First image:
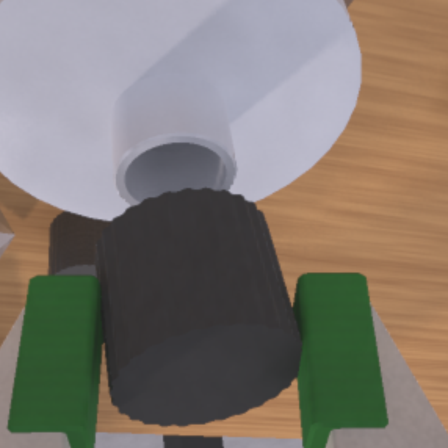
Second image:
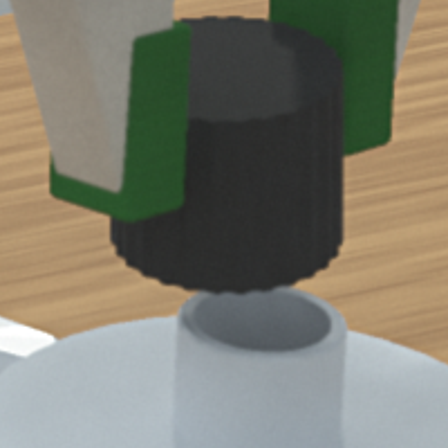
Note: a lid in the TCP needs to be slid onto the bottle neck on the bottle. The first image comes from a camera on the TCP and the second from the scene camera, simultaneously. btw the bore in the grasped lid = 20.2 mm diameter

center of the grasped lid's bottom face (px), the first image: (182, 244)
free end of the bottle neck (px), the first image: (175, 177)
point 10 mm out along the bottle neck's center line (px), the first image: (181, 231)
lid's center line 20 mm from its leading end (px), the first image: (207, 371)
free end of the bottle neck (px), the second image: (262, 319)
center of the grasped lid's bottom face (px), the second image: (226, 236)
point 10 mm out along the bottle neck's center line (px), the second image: (266, 238)
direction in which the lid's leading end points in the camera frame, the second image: [0.07, 0.93, 0.37]
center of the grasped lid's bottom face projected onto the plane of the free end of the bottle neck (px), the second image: (222, 302)
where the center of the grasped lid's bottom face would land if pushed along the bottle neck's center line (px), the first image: (177, 200)

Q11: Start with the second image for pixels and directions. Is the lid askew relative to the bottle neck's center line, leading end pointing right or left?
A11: right

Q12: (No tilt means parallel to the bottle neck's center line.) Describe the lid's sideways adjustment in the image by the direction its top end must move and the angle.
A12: Right, 3.1°

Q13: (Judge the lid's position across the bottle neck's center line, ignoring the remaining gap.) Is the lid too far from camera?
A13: Yes

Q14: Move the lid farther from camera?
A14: No
